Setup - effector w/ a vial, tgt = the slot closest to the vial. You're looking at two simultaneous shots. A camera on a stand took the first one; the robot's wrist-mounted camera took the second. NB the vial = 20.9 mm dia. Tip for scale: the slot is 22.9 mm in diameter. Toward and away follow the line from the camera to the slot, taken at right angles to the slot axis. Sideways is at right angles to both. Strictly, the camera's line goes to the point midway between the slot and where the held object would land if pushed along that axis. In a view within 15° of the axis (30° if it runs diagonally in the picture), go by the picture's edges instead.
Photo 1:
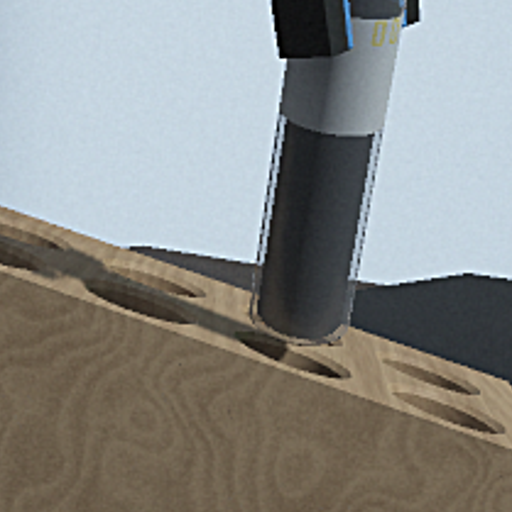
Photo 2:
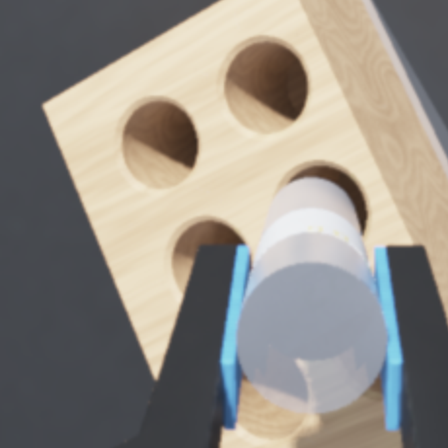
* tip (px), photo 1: [297, 322]
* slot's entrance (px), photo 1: [292, 354]
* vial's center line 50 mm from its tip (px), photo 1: [334, 99]
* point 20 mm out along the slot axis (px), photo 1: [323, 263]
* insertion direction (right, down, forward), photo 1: [-0.32, 0.95, -0.02]
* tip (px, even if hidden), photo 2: [311, 222]
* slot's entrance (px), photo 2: [320, 213]
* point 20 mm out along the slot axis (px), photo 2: [287, 226]
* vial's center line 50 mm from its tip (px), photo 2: [311, 269]
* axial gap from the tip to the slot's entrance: 6.6 mm
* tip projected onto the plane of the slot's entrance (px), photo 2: [321, 218]
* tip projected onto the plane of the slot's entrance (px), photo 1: [287, 352]
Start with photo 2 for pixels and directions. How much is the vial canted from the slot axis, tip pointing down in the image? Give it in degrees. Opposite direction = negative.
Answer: -9
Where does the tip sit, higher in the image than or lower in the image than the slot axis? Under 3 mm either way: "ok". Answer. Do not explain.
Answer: ok
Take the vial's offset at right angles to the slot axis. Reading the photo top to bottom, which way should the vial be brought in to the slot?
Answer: Toward the top
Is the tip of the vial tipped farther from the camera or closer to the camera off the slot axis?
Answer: farther
